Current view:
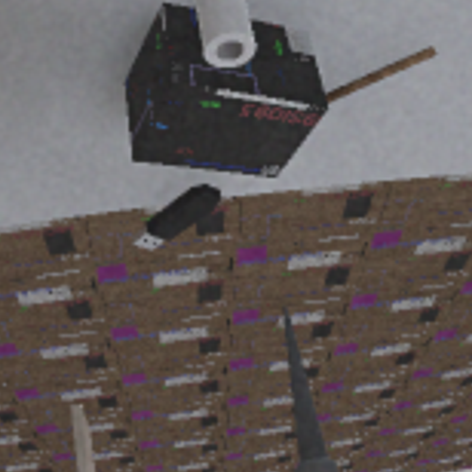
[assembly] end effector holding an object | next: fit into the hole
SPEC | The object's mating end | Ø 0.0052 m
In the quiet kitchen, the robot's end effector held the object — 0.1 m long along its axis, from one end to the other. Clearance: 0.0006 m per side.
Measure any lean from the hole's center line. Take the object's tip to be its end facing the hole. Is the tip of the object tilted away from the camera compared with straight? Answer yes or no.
no
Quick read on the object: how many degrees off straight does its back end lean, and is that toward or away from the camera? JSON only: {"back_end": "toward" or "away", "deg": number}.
{"back_end": "away", "deg": 4.0}
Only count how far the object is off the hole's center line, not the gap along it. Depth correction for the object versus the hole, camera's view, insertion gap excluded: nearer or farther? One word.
nearer
